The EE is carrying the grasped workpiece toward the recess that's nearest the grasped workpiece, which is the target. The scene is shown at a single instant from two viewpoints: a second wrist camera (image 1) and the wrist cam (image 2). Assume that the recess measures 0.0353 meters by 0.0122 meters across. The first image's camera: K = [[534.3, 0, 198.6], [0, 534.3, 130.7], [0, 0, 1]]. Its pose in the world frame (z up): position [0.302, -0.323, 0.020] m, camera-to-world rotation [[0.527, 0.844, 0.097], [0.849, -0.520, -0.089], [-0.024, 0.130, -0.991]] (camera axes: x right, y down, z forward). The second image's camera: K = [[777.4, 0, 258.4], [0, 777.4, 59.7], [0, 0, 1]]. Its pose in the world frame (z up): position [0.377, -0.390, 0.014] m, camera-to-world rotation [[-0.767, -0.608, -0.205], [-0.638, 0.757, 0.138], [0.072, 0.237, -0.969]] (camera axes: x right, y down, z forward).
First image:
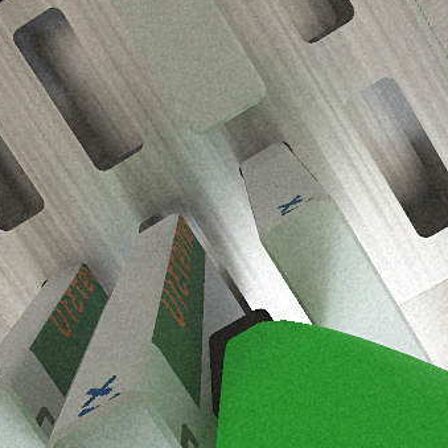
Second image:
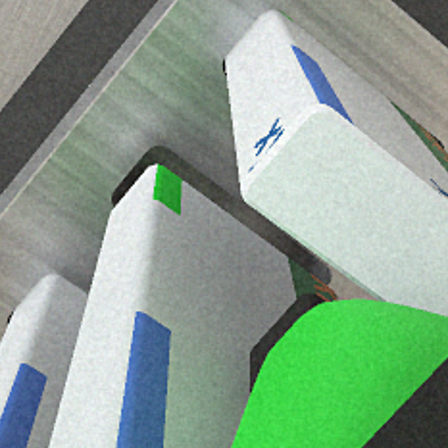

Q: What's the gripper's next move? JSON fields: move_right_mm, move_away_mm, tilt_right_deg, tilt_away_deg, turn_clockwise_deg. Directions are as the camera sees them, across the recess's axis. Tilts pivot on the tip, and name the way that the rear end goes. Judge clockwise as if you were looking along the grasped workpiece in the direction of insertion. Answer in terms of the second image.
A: {"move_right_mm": -0.1, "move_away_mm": 0.0, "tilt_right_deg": 0, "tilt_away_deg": 0, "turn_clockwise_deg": 0}
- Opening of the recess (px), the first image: (200, 279)
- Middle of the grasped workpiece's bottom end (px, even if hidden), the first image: (199, 290)
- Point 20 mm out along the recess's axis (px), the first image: (198, 323)
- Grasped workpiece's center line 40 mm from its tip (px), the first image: (192, 415)
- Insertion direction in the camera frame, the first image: [0.02, -0.13, 0.99]
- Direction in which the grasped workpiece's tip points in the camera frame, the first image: [0.02, -0.13, 0.99]
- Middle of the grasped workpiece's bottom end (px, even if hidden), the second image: (226, 257)
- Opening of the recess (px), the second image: (224, 238)
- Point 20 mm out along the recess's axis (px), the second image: (229, 311)
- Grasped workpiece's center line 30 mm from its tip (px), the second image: (234, 393)
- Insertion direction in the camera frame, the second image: [-0.07, -0.24, 0.97]
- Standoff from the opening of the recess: 5.9 mm
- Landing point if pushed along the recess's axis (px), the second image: (224, 238)
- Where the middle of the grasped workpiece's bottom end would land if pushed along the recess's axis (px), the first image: (200, 279)
